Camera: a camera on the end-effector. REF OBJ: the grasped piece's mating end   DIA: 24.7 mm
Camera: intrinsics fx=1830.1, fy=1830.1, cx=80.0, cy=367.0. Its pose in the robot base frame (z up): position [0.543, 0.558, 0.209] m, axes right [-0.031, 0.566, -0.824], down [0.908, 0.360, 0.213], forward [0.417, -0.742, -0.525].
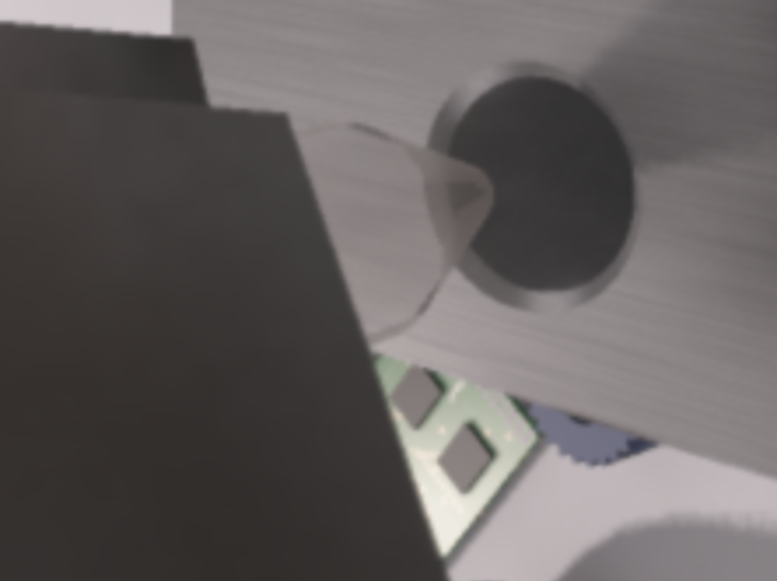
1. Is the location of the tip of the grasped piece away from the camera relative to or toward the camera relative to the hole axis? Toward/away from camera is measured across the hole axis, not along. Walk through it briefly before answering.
Leading end at [471, 192], hole at [527, 189]
Gap along the axis ≈ 2.5 mm
Pushed straight in, it lands at [484, 188]
Its miss has a component of 40.5 px away from the camera
Scale that way ≈ 7.15 px/mm
Offset = 40.5 / 7.15 = 5.7 mm
Answer: Away
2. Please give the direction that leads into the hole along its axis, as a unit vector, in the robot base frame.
[0.01, -0.15, -0.99]
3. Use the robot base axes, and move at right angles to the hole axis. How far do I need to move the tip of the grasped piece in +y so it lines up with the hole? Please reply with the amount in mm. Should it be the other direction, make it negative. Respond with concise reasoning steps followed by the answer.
Move down in the image ≈ 1.6 mm, along [0.86, 0.51, -0.07]
Move away from the camera ≈ -5.7 mm, along [0.51, -0.85, 0.13]
y: 1.6 × 0.51 + -5.7 × -0.85 = 5.7 mm
Answer: 5.7
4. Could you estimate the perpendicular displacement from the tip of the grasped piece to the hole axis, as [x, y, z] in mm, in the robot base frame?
[-1.5, 5.6, -0.9]
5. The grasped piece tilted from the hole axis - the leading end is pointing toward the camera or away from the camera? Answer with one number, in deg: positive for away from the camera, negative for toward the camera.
0
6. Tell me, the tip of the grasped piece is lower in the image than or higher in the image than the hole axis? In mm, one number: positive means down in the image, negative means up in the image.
-1.6
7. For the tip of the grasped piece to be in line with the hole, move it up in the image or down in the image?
Down
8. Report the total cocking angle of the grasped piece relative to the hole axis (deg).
0°
